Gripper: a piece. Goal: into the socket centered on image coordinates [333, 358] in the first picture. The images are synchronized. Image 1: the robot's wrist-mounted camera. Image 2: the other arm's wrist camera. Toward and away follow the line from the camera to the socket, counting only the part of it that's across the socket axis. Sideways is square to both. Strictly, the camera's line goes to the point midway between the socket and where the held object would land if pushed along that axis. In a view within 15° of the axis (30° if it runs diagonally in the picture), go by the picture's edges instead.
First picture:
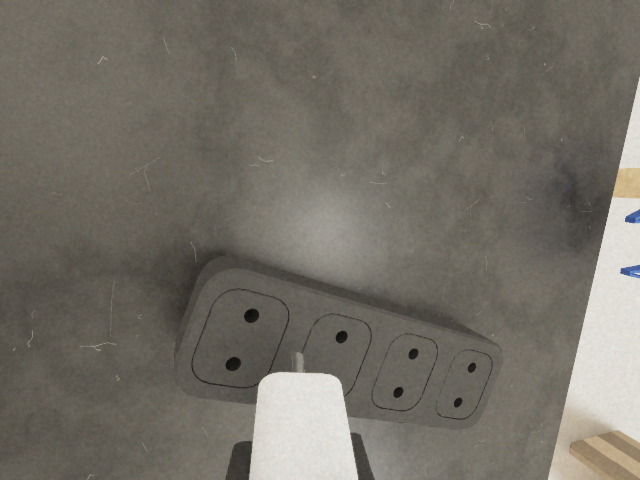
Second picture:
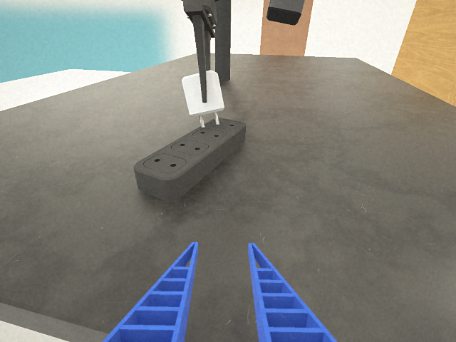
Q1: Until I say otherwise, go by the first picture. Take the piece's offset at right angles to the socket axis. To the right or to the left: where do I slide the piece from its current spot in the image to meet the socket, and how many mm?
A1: To the right, 15.9 mm
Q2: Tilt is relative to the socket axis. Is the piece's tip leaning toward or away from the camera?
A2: It's leaning toward the camera.
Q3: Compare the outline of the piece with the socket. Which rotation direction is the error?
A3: Counterclockwise
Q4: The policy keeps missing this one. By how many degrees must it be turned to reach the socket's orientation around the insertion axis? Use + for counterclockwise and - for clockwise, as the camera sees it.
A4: -18°
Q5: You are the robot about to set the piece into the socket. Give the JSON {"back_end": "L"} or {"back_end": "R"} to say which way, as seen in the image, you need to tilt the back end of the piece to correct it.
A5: {"back_end": "R"}
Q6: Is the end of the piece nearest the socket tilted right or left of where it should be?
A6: right
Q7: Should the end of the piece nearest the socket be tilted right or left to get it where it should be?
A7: left
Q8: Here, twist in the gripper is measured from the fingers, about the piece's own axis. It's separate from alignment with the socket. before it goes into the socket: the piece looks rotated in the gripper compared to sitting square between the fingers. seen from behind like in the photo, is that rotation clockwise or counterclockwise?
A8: clockwise
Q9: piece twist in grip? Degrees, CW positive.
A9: +7°
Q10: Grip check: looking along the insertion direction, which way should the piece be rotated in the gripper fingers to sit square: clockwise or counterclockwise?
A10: Counterclockwise
